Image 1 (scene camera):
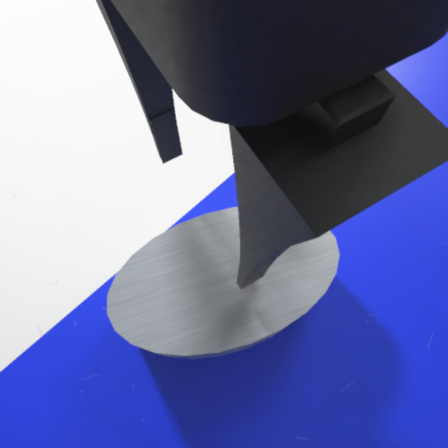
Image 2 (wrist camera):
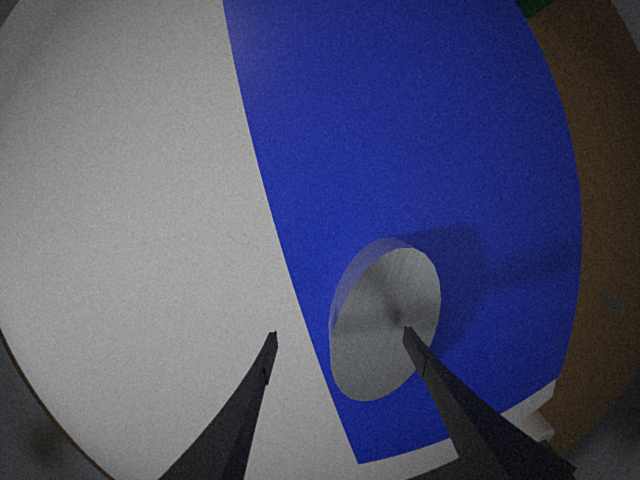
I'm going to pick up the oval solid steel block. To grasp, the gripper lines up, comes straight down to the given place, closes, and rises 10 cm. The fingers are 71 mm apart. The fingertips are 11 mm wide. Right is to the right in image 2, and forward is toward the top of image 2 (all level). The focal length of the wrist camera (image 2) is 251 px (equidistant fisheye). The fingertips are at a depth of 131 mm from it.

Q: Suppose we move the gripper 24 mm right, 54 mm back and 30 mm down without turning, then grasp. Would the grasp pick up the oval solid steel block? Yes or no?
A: No

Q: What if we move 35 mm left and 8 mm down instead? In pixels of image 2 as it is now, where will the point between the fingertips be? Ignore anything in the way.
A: [280, 330]

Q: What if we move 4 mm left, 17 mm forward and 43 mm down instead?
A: [331, 284]

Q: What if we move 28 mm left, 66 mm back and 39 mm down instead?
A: [299, 380]

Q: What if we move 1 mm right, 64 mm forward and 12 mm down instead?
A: [344, 219]

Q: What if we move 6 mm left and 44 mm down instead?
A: [328, 306]

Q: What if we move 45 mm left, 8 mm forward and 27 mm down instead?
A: [268, 305]

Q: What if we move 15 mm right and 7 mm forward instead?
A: [369, 327]
